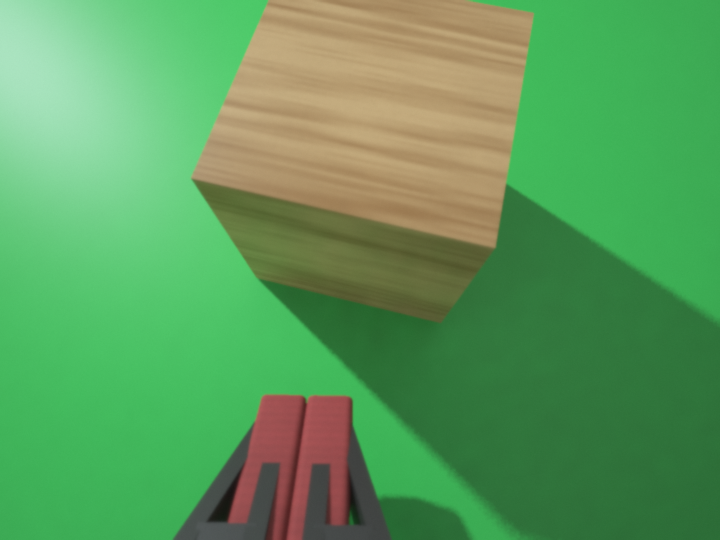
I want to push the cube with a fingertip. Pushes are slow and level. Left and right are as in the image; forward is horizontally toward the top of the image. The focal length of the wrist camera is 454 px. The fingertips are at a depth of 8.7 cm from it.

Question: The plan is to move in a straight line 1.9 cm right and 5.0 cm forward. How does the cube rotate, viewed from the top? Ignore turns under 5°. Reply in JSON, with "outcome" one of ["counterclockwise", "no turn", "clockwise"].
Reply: {"outcome": "counterclockwise"}
